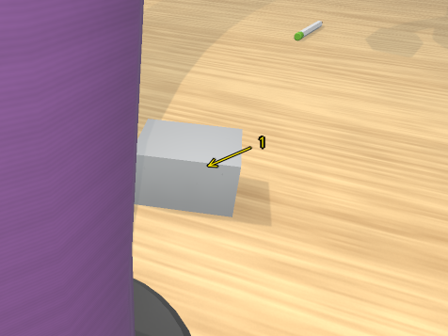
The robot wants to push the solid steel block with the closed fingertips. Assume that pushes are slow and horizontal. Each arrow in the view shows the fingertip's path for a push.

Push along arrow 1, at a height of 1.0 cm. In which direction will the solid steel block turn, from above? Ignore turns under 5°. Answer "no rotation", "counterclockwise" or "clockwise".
clockwise
